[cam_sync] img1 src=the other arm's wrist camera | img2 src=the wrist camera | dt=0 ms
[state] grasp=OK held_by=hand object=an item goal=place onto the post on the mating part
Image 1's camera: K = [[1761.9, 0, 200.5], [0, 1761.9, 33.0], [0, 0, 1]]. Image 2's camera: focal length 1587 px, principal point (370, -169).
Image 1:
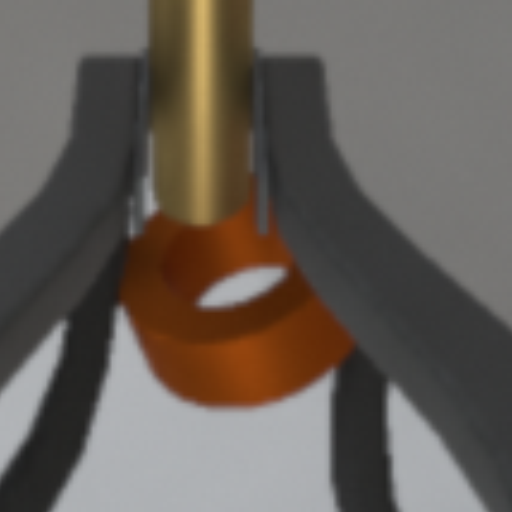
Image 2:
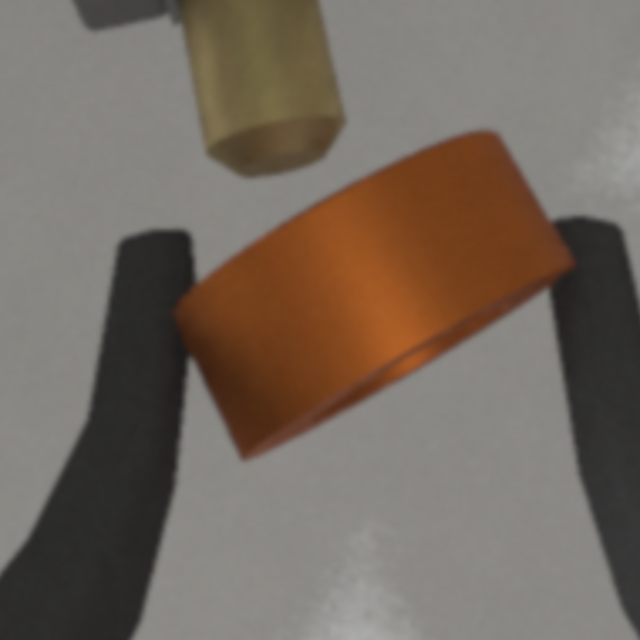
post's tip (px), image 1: (200, 205)
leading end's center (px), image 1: (229, 252)
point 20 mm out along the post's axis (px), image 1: (200, 333)
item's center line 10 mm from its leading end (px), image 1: (252, 313)
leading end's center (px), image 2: (338, 224)
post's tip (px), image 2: (281, 164)
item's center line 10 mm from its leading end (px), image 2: (406, 351)
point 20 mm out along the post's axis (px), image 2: (339, 444)
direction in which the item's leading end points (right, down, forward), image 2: [-0.48, -0.81, 0.34]
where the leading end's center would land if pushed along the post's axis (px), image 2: (322, 150)
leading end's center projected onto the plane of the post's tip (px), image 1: (229, 215)
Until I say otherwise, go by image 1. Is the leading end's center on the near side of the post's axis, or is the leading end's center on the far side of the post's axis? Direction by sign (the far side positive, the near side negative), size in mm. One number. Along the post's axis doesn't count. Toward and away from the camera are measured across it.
-1.7
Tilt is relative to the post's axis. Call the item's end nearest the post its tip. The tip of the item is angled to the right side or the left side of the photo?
It is angled to the left side.
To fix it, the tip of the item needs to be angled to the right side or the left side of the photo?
It needs to be angled to the right side.
